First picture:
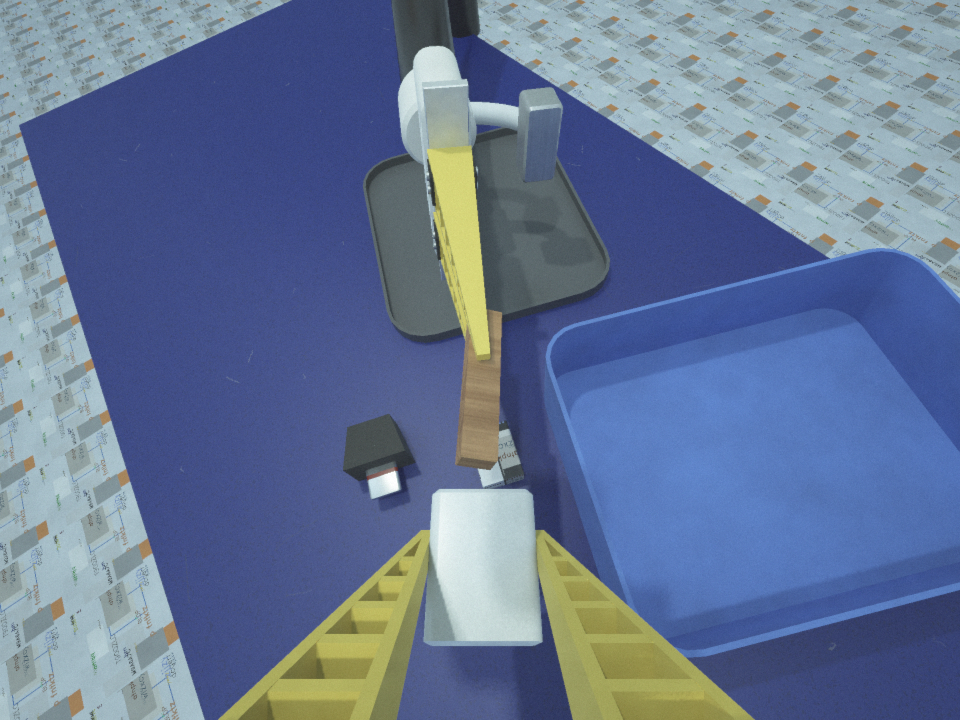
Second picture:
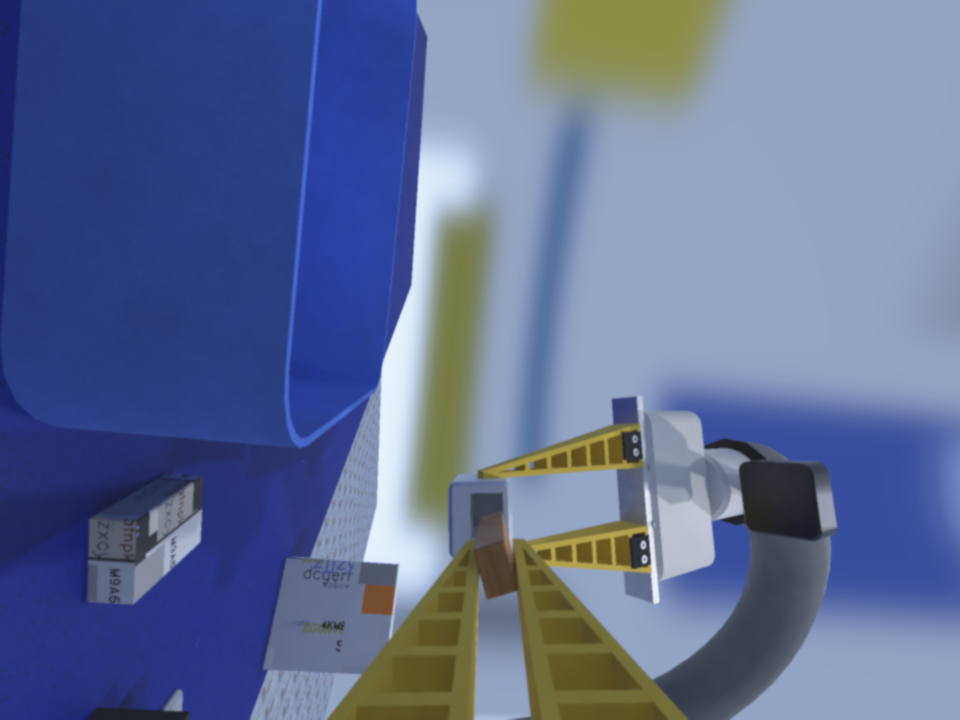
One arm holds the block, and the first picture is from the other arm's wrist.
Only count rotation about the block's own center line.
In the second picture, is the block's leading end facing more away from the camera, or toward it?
away
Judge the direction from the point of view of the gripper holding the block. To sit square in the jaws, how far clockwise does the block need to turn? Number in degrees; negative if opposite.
15
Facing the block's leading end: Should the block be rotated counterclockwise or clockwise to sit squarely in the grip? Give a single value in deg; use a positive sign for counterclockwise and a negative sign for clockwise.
15
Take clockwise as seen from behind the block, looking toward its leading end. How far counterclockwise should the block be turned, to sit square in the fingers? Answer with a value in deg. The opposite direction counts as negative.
-15
